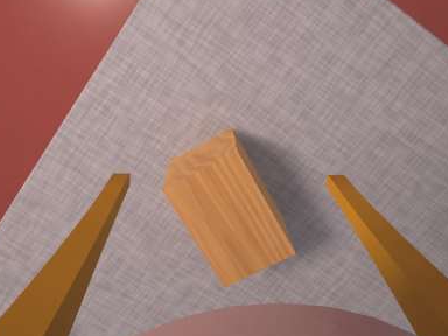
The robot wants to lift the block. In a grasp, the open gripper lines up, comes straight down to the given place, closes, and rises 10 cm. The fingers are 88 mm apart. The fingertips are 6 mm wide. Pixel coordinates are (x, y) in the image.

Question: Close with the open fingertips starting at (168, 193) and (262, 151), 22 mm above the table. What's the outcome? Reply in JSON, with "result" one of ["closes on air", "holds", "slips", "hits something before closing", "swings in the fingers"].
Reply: {"result": "holds"}
